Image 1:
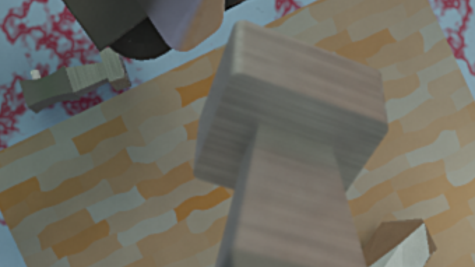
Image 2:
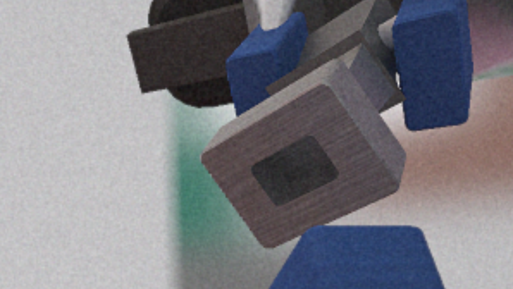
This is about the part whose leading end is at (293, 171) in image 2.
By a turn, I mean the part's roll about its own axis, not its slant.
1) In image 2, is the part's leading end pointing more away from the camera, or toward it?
toward
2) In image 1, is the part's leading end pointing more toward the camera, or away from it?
away
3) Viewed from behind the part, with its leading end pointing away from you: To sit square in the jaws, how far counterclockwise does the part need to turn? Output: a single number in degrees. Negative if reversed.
22
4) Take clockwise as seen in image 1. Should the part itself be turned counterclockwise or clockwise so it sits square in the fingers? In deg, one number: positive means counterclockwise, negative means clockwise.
22
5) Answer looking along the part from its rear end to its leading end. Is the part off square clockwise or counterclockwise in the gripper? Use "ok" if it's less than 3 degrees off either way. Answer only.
clockwise
